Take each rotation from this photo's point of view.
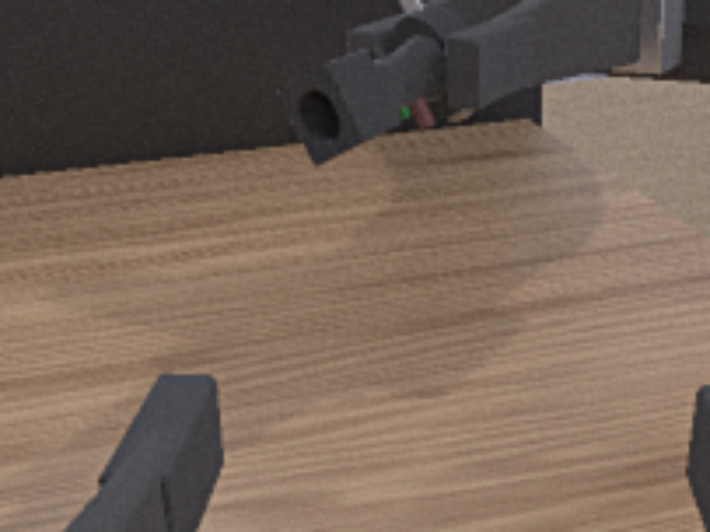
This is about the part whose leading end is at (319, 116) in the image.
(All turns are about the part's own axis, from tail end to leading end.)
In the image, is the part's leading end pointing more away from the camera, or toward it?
Toward
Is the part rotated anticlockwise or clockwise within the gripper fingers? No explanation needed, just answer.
Anticlockwise
